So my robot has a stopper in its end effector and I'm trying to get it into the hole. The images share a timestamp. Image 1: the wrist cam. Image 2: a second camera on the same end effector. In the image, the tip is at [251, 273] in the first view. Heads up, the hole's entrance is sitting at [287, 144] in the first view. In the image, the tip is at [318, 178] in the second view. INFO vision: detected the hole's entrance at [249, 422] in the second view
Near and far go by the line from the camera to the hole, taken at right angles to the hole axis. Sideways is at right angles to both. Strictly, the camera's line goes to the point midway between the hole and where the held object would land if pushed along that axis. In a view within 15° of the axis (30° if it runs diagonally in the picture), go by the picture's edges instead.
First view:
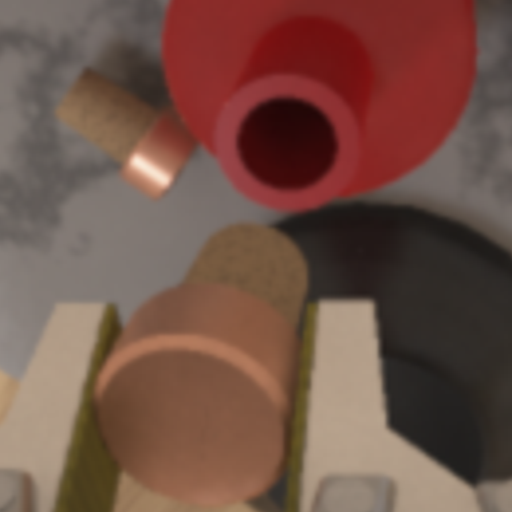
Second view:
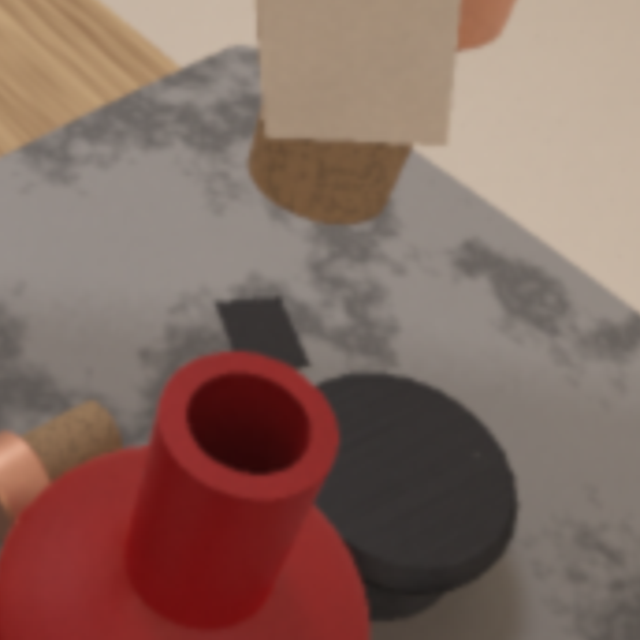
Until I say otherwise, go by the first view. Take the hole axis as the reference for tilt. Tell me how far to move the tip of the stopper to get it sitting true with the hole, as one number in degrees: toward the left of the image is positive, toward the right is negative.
2.5°
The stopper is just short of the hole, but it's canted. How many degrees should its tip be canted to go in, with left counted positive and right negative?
+2.5°
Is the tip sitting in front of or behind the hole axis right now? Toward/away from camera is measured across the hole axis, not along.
Behind
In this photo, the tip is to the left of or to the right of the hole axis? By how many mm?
Right, 0.8 mm
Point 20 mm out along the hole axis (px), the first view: [268, 200]
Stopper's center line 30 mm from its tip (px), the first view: [195, 415]
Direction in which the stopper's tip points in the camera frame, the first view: [0.05, -0.53, 0.85]
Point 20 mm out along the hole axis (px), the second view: [290, 307]
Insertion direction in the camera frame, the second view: [-0.28, 0.57, 0.78]
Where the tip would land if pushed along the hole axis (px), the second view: [234, 419]
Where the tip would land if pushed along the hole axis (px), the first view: [288, 155]
